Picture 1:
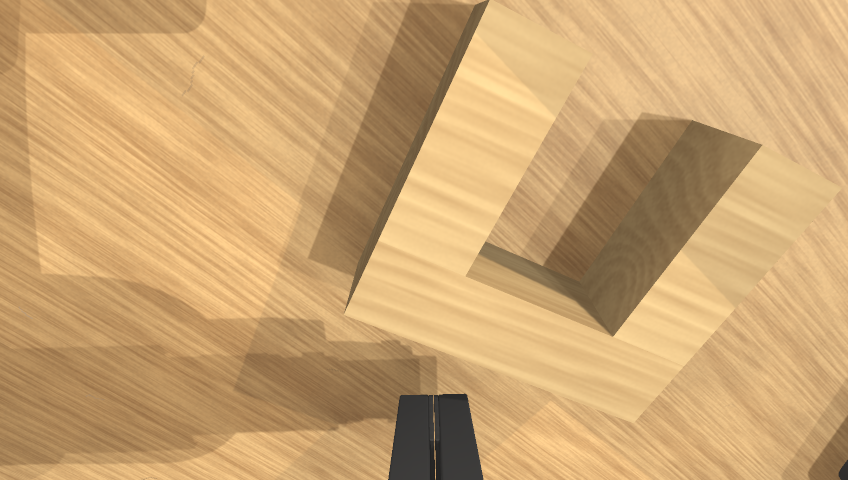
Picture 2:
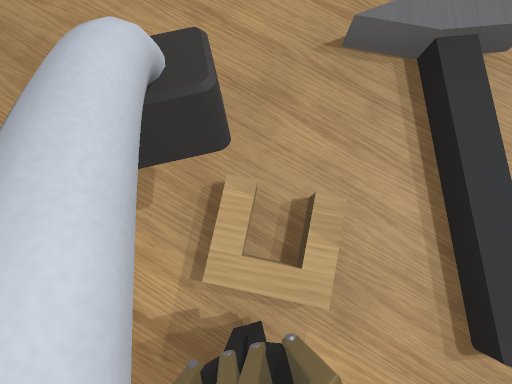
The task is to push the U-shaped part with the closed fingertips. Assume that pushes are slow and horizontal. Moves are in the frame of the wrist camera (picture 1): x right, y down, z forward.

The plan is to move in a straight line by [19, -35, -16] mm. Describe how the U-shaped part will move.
It slides along with almost no turn.

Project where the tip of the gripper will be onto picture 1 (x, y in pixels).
[517, 301]

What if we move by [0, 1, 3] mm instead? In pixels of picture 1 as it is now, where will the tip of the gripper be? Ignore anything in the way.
[434, 425]
